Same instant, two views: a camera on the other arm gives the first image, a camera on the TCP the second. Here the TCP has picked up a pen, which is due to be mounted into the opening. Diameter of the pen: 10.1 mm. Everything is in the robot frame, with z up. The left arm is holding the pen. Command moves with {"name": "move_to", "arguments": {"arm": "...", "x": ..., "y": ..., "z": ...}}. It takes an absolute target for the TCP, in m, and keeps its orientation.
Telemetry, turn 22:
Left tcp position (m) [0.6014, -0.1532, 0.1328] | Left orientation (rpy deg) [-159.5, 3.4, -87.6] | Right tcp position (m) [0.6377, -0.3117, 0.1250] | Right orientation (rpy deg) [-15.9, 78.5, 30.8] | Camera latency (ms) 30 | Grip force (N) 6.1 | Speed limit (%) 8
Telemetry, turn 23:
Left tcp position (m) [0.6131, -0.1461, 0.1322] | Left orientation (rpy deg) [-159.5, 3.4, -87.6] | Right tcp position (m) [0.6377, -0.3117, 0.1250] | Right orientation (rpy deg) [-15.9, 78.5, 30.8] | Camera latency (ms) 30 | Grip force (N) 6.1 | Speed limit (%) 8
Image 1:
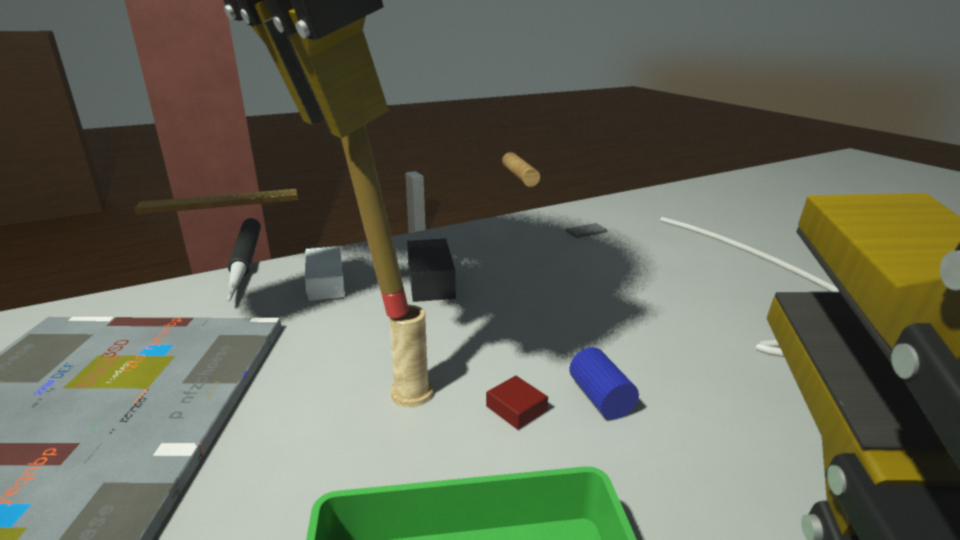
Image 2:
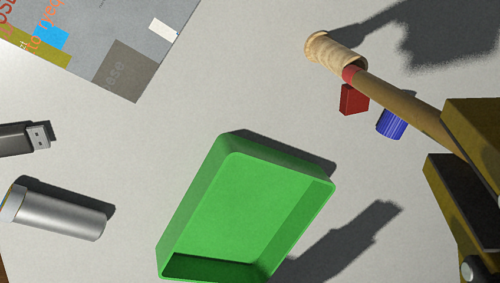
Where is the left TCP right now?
[0.6131, -0.1461, 0.1322]
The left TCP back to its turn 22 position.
{"name": "move_to", "arguments": {"arm": "left", "x": 0.6014, "y": -0.1532, "z": 0.1328}}
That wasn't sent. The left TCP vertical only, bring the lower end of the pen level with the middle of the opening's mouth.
{"name": "move_to", "arguments": {"arm": "left", "x": 0.6131, "y": -0.1461, "z": 0.1304}}
